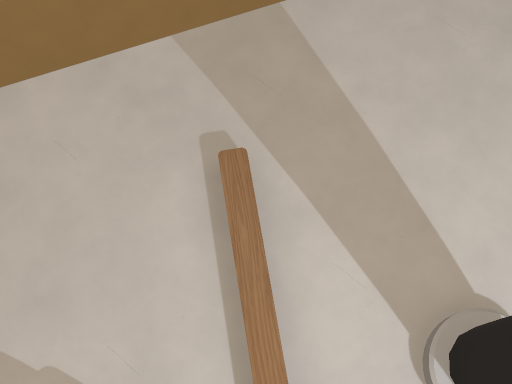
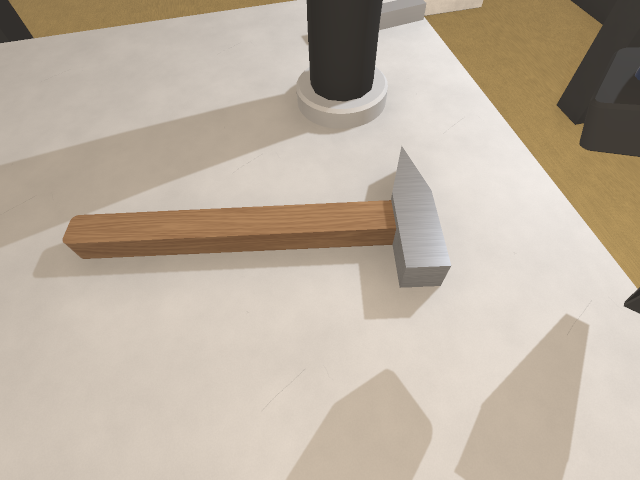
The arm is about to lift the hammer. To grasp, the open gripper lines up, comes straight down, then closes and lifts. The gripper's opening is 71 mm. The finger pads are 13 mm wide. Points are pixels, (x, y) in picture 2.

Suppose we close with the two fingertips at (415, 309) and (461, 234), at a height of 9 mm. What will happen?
It slips out of the fingers as they lift.
